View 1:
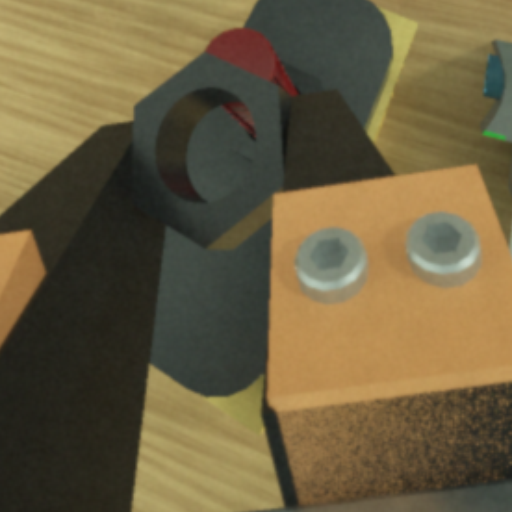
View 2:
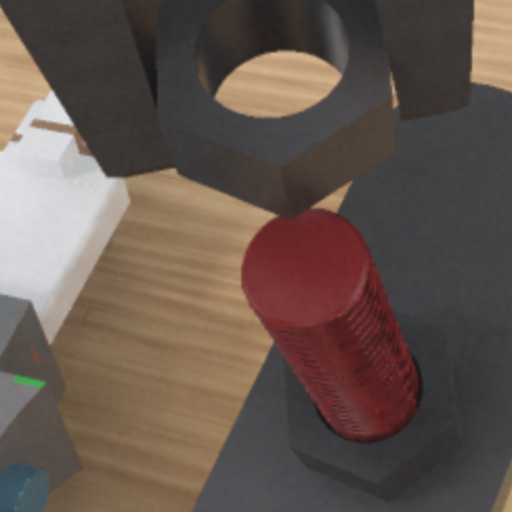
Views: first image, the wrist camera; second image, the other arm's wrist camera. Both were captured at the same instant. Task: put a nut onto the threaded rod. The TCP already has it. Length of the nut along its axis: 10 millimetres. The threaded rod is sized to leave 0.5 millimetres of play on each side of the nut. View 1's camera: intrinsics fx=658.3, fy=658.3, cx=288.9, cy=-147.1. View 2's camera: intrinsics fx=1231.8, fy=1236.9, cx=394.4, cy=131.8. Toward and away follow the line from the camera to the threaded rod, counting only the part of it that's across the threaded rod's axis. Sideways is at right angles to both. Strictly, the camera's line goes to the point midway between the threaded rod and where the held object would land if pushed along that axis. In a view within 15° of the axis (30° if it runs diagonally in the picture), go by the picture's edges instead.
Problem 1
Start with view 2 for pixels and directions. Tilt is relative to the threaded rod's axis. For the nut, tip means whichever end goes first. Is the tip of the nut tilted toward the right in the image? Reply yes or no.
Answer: no

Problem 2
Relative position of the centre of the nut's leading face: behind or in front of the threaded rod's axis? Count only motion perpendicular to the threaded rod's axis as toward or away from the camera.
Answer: Behind

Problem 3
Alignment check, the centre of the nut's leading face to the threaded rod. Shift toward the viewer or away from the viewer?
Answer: Toward
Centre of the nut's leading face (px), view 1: (231, 153)
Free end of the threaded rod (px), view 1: (236, 64)
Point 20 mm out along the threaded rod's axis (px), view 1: (205, 24)
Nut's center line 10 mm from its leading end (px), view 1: (205, 143)
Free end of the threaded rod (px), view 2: (303, 264)
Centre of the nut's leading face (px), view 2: (283, 111)
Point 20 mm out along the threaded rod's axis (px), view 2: (251, 163)
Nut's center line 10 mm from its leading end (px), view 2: (272, 51)
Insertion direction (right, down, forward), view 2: [0.13, 0.47, 0.87]
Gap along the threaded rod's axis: 5.0 mm
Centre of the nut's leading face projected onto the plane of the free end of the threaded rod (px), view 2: (294, 137)
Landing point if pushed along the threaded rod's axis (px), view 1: (239, 158)

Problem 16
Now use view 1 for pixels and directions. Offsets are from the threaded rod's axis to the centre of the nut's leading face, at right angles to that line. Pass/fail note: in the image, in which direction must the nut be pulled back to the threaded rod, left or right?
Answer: Left

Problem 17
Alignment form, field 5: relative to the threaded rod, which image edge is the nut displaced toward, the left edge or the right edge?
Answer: Right edge
